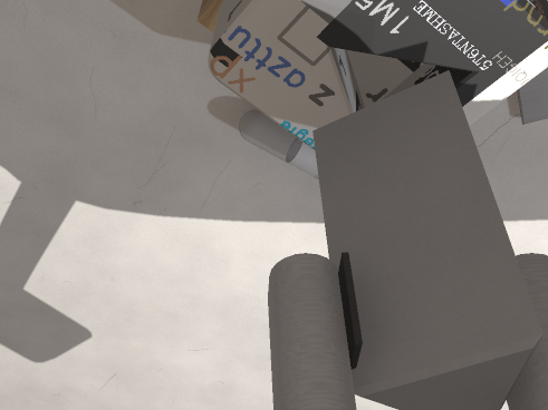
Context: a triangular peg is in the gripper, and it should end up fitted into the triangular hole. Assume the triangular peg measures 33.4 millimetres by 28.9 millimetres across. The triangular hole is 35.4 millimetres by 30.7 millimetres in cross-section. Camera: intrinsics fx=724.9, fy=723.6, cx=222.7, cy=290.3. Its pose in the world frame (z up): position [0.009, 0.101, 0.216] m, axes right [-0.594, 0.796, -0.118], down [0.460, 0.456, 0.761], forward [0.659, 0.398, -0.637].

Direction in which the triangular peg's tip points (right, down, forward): [0.00, -0.76, 0.65]
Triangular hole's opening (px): (389, 96)
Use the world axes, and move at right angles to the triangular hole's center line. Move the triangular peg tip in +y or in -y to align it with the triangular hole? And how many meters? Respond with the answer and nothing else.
-y, 0.0002 m
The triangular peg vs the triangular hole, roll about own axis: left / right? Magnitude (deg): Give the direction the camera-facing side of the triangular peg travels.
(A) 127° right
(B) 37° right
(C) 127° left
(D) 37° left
D
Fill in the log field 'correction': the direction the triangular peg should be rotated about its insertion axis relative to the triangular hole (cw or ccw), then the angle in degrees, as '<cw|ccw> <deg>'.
cw 37
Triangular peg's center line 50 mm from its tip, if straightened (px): (399, 283)
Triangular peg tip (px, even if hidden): (391, 127)
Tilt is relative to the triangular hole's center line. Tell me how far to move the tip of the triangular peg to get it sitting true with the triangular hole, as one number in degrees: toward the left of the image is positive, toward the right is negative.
-7°
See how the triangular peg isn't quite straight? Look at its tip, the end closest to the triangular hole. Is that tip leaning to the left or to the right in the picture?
Left
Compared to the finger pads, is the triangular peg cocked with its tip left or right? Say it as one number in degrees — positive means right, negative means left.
0
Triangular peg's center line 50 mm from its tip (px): (429, 283)
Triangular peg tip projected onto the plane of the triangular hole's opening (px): (390, 96)
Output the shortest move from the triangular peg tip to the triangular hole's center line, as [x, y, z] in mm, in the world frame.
[0.2, -0.2, 0.0]
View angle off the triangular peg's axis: 39°
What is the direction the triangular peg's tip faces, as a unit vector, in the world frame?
[0.08, -0.09, -0.99]
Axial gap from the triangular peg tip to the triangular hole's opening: 0.0131 m
